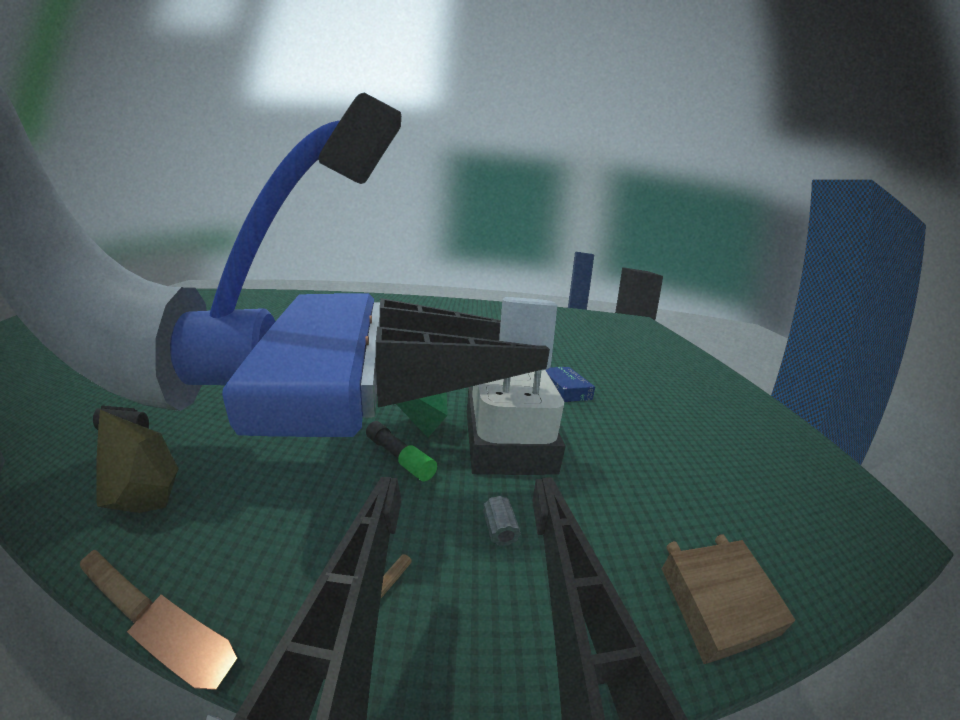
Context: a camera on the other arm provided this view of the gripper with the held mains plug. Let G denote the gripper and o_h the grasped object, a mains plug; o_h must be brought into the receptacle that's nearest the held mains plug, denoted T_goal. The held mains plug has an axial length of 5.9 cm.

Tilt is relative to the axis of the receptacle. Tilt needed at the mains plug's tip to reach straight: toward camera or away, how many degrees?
Away, 5.6°
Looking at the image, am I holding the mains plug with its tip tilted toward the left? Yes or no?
No
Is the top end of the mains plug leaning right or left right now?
Left
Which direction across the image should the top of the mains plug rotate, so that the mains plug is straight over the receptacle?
Right
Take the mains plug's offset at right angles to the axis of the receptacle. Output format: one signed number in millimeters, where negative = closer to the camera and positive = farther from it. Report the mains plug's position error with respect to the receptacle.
-7
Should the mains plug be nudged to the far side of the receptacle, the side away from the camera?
Yes
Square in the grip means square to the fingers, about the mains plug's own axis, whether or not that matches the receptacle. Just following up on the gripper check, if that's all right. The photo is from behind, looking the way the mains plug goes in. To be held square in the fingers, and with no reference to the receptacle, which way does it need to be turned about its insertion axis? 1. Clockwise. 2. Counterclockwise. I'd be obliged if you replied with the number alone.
2
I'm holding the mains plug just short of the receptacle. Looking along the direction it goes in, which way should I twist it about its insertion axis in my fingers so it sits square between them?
Counterclockwise
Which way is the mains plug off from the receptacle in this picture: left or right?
right
